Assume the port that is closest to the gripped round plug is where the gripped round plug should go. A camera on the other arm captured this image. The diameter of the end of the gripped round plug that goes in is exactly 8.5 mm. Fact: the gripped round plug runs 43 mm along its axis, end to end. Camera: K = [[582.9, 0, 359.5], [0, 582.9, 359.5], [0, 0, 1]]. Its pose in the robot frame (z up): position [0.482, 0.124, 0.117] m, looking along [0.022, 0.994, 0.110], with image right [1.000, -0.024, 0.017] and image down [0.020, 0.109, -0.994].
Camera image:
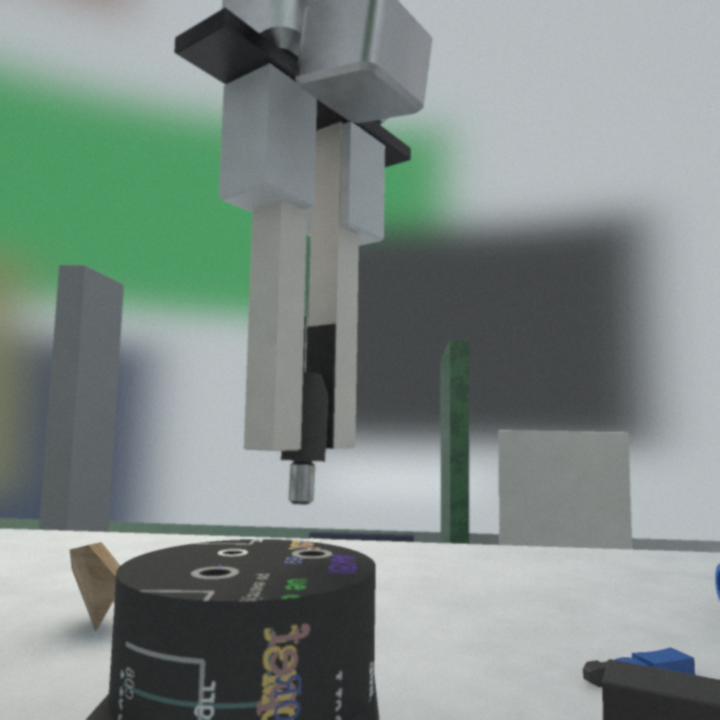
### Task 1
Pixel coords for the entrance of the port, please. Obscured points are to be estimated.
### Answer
(311, 553)

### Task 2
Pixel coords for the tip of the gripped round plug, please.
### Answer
(300, 504)

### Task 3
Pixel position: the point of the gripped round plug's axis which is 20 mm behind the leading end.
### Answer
(303, 442)

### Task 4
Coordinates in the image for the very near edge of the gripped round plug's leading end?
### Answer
(300, 504)

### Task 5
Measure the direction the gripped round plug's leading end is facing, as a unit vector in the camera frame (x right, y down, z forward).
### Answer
[-0.03, 0.98, -0.17]

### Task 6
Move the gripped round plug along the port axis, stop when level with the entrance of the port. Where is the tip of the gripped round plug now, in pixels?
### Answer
(299, 552)

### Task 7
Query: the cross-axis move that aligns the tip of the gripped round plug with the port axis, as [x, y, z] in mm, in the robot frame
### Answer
[4.1, -1.9, 0.0]

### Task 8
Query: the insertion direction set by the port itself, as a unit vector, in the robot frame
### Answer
[0.00, 0.00, -1.00]

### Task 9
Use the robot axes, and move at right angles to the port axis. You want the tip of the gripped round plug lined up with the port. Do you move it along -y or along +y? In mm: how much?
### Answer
1.9 mm -y

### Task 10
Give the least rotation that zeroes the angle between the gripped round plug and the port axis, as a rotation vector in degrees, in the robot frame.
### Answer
[4, -1, 0]

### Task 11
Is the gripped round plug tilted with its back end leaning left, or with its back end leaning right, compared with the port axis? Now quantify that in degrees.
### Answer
1 degree right

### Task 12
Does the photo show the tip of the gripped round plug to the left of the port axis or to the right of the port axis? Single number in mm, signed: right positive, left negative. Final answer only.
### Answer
-4.0

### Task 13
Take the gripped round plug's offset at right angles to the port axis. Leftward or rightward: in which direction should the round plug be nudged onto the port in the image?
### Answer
Rightward

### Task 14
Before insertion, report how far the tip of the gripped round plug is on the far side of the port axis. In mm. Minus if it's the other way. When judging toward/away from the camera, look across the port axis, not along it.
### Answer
2.2
